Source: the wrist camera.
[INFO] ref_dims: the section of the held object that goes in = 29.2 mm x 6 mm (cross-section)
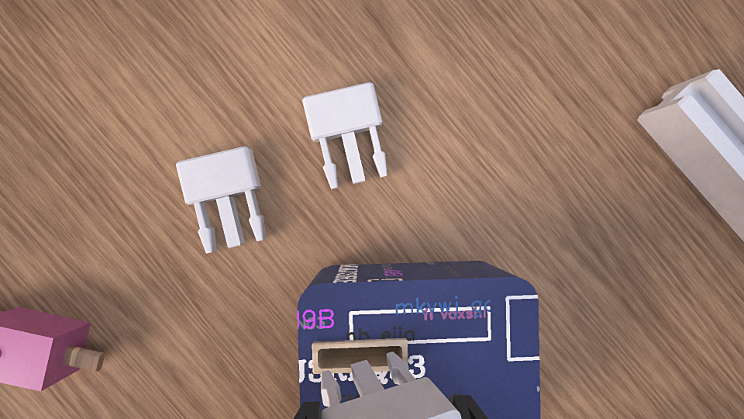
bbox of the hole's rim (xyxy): [317, 345, 402, 368]
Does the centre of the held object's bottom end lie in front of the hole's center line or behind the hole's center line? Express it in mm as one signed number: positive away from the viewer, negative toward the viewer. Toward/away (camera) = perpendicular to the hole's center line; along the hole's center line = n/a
2.9
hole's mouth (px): (360, 357)
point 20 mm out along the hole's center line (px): (359, 385)
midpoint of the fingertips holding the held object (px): (387, 410)
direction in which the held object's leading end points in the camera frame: [-0.27, -0.02, 0.96]
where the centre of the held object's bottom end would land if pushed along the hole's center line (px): (360, 365)
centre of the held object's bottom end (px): (359, 369)
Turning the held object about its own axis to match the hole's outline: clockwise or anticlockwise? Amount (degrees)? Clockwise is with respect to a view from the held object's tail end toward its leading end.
8° clockwise
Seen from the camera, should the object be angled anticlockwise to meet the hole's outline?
No
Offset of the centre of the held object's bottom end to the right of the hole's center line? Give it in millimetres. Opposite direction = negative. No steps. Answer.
0.0
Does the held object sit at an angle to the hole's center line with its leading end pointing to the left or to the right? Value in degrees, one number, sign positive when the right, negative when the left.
-14
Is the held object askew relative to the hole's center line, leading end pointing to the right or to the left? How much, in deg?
14° left
